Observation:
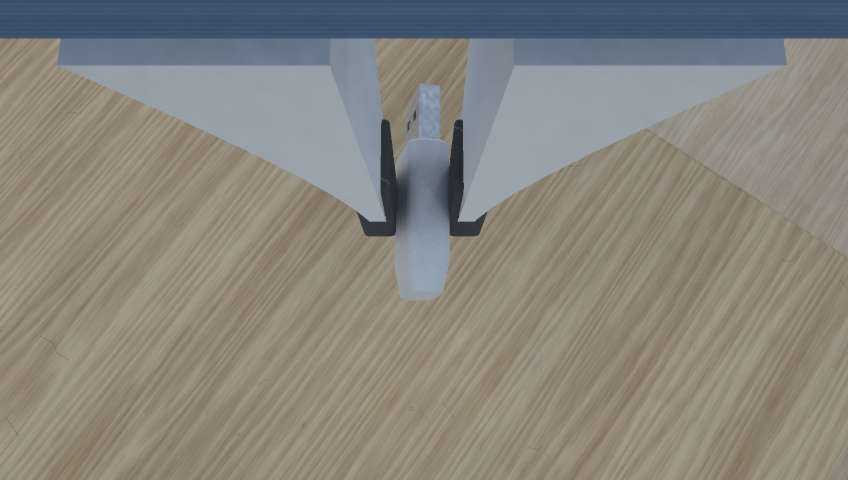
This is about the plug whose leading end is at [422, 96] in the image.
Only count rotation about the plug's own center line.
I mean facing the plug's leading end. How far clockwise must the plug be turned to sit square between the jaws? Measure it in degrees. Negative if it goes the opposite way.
14
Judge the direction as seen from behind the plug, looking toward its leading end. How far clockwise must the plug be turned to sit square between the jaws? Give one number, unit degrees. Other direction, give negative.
-14
